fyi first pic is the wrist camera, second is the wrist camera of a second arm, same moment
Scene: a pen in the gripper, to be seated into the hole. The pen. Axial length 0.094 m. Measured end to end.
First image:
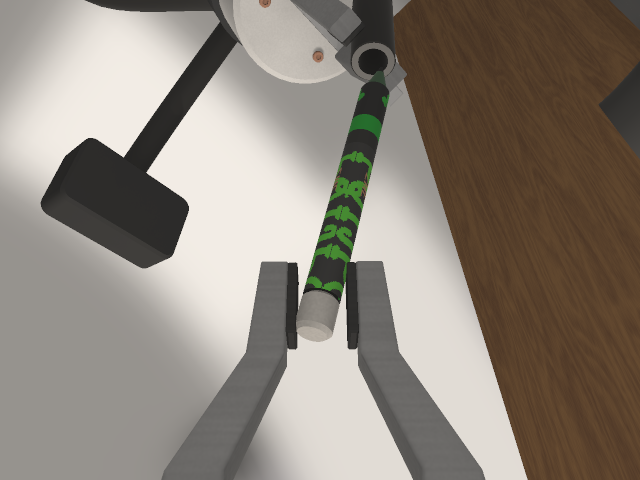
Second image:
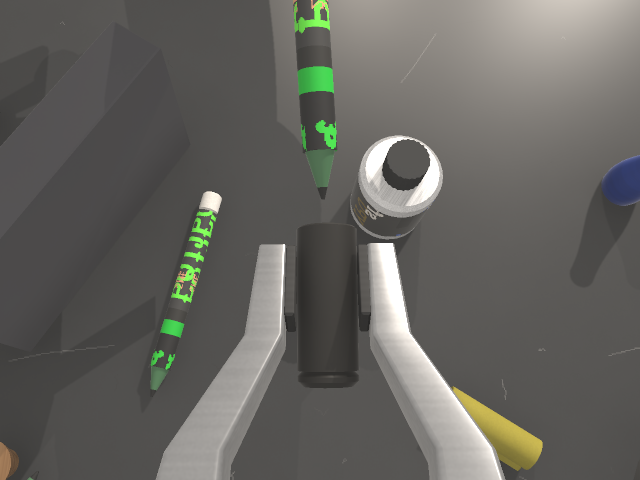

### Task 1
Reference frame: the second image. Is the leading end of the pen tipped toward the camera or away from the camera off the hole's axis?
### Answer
Away

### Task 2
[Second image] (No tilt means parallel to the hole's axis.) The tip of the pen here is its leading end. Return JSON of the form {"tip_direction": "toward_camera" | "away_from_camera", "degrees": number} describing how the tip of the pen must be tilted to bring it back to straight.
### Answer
{"tip_direction": "toward_camera", "degrees": 11}

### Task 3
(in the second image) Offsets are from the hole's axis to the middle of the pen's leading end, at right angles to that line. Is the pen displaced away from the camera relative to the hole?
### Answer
Yes

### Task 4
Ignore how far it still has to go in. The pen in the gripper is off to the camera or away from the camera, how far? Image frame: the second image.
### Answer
Away from the camera, 3.8 mm.

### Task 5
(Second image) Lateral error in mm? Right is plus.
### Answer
-0.8 mm

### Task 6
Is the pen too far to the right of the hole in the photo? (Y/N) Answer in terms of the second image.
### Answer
N

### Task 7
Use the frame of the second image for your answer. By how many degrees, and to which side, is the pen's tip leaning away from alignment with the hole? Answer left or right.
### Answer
3 degrees, right

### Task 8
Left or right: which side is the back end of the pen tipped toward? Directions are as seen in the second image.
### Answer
Left
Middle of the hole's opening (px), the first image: (373,61)
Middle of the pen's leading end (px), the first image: (381,68)
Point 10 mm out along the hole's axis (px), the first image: (373,79)
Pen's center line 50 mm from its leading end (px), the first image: (350,187)
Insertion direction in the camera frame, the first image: [0.05, -0.76, 0.65]
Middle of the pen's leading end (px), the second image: (323,199)
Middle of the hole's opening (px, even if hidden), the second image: (326,227)
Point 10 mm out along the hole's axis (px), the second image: (326,188)
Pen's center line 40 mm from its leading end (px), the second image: (313,41)
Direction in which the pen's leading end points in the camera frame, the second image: [0.06, 1.00, 0.02]
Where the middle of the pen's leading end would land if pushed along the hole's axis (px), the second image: (323,230)
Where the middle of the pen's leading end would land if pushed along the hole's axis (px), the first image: (381,53)

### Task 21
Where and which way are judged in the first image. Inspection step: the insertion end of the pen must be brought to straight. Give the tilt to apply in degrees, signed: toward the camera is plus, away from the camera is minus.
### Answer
-4°

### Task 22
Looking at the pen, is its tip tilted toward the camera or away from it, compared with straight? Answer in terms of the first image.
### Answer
toward
